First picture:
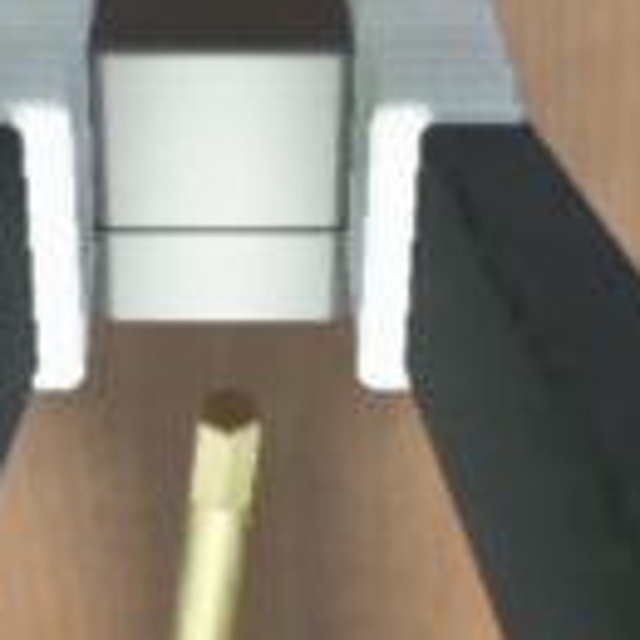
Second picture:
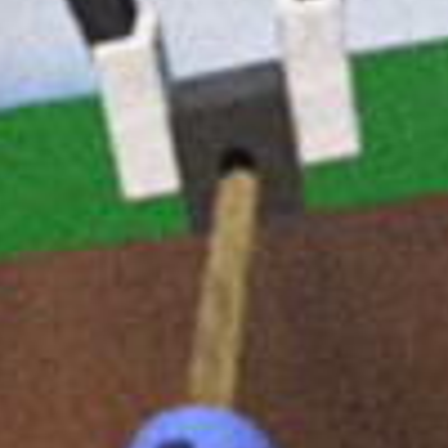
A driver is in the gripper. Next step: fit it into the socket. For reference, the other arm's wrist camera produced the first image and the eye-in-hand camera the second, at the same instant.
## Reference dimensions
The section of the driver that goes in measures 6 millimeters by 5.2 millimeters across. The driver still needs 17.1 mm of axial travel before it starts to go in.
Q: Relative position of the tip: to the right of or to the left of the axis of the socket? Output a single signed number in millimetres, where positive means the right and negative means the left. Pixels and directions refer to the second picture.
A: 0.5
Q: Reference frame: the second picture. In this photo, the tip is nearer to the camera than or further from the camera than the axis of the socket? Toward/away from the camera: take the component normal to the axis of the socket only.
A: nearer
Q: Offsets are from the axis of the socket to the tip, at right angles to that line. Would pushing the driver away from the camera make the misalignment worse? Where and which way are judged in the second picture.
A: No
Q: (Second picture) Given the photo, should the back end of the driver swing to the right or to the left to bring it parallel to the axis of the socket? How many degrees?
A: right, 3°
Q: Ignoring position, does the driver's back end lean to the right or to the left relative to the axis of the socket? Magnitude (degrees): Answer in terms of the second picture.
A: left, 3°
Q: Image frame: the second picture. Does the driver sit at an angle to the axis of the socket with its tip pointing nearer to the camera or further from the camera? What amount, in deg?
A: nearer, 8°
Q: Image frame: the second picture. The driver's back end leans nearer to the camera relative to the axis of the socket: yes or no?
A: no
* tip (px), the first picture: (229, 409)
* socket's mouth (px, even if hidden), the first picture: (221, 239)
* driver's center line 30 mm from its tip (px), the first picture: (203, 615)
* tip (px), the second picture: (240, 186)
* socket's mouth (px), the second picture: (237, 165)
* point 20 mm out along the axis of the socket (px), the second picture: (237, 203)
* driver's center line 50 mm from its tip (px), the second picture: (215, 363)
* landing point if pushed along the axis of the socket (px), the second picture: (240, 155)
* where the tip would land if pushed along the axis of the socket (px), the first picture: (230, 250)
